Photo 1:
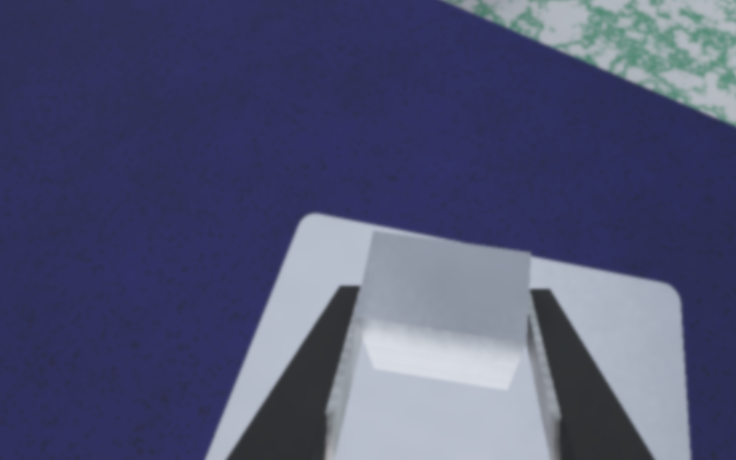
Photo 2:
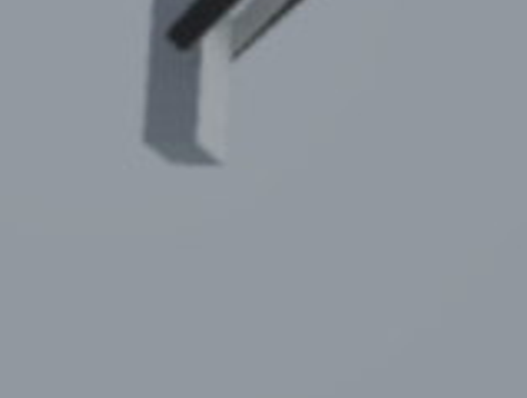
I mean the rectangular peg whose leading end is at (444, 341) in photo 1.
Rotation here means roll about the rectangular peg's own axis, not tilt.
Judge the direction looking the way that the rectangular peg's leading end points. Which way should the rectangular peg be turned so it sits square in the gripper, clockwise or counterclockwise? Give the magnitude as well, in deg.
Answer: 7° counterclockwise
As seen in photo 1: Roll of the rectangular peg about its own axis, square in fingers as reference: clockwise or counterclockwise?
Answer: Clockwise
